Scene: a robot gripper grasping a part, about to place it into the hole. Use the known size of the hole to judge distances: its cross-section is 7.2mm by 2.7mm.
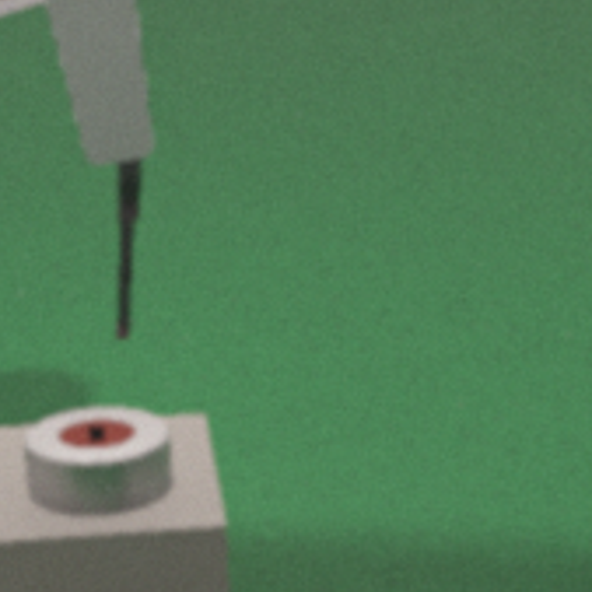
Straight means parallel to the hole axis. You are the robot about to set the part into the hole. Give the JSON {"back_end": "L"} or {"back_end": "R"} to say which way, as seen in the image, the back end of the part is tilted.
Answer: {"back_end": "R"}

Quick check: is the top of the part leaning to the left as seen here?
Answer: No.

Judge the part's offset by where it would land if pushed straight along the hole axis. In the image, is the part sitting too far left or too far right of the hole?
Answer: Right

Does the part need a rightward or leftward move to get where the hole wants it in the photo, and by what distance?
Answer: Leftward, 5.1 mm

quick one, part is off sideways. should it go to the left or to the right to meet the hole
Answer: to the left
